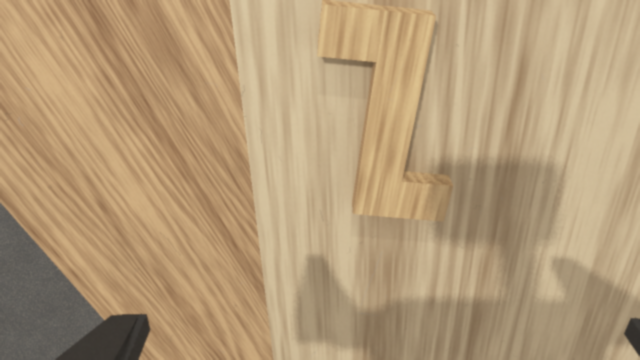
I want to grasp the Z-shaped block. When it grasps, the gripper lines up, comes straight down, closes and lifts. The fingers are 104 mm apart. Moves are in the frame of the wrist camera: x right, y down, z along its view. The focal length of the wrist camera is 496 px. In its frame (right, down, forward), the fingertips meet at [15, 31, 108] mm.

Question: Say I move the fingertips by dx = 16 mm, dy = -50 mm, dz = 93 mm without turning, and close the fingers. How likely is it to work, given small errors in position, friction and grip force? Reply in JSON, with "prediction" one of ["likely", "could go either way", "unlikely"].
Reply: {"prediction": "unlikely"}

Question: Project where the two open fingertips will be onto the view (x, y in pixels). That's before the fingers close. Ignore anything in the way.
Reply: [268, 131] and [524, 133]
